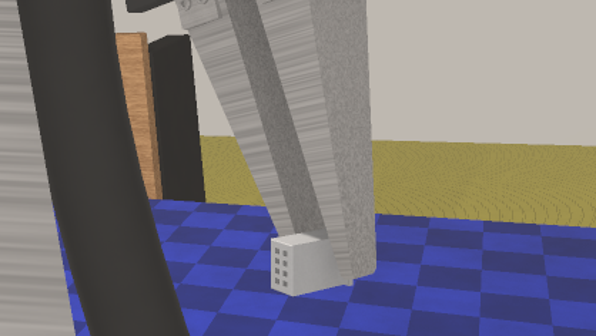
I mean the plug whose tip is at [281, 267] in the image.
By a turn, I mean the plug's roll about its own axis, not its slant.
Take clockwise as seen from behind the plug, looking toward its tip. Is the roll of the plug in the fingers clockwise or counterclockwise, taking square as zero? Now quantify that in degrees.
17° counterclockwise
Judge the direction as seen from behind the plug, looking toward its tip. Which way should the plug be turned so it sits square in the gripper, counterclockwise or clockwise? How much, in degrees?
17° clockwise
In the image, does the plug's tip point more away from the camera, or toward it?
toward
